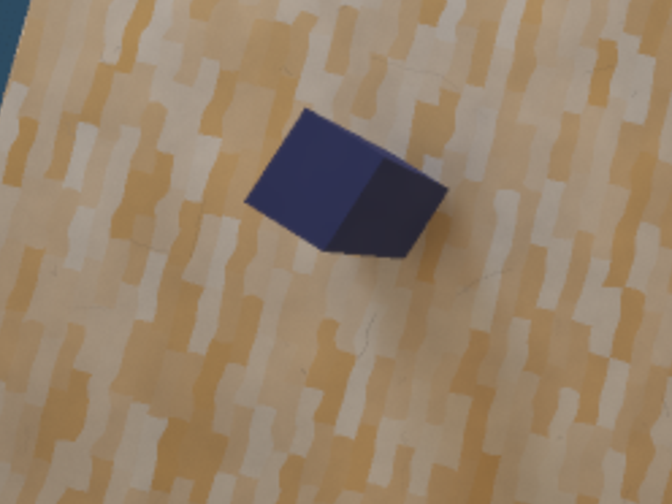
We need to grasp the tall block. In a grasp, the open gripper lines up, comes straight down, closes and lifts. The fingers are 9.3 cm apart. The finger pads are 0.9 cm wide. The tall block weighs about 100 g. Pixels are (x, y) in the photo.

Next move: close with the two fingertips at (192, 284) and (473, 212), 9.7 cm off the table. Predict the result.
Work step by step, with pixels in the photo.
Way in: clear.
The fingers overlap it by 1.3 cm from their tips.
They only catch its edge, so the first finger pushes it aside.
Answer: A finger catches its edge, and pushes it aside.
